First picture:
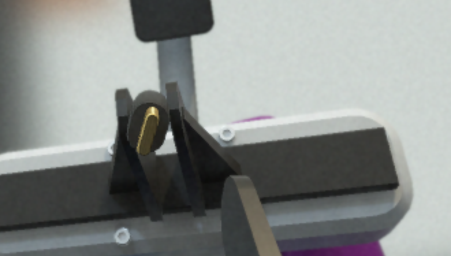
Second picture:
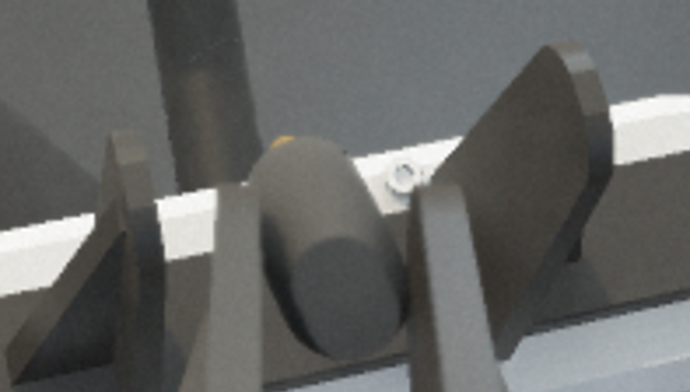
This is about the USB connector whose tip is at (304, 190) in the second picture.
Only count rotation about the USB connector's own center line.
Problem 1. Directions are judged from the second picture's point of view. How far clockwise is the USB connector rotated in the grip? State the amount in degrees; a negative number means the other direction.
-24
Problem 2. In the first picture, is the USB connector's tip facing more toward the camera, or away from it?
toward
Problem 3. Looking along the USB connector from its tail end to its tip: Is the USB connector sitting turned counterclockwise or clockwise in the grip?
counterclockwise
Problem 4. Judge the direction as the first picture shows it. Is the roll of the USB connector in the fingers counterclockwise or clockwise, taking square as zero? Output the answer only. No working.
clockwise
